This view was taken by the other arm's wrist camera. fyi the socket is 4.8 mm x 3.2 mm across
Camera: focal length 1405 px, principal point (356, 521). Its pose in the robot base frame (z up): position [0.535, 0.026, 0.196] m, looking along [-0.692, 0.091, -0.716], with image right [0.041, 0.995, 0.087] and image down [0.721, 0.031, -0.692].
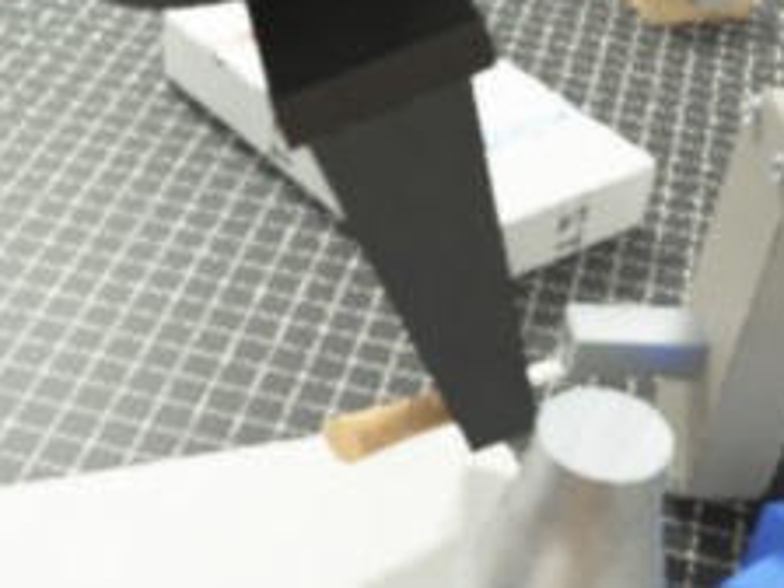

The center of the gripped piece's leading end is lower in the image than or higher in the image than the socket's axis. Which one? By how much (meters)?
Lower, 0.005 m
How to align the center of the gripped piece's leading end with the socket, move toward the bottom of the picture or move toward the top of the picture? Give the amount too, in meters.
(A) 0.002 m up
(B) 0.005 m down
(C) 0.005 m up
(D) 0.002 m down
C
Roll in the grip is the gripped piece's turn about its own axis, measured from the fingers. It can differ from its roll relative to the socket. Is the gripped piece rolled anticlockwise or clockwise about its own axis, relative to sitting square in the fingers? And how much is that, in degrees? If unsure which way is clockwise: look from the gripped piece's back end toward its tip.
Can't tell exactly from this view: somewhere between 2° anticlockwise and 68° anticlockwise. I'd look again from closer, or from another side.
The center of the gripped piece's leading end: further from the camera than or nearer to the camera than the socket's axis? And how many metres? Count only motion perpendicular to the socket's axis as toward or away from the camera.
Can't tell exactly from this view: somewhere between 0.012 m nearer and 0.000 m. I'd look again from closer, or from another side.
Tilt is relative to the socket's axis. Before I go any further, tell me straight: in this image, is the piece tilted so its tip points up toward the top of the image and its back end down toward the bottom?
Yes
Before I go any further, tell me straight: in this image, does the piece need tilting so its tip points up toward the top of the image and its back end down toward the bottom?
No
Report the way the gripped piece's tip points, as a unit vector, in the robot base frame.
[-0.56, 0.82, -0.11]
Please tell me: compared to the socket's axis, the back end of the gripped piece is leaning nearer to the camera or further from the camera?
Nearer
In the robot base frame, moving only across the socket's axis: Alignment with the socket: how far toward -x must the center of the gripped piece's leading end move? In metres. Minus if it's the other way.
0.010
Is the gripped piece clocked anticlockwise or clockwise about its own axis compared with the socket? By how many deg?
Can't tell exactly from this view: somewhere between 10° anticlockwise and 76° anticlockwise. I'd look again from closer, or from another side.
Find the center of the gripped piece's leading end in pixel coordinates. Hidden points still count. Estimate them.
(556, 369)
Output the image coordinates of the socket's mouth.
(566, 340)
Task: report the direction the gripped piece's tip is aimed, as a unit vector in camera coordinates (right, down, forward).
[0.78, -0.30, 0.54]
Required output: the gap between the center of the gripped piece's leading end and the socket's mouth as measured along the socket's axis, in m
0.004 m
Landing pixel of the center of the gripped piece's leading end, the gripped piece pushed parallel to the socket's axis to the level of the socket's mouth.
(575, 370)
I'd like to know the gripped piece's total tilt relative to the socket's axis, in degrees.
34°
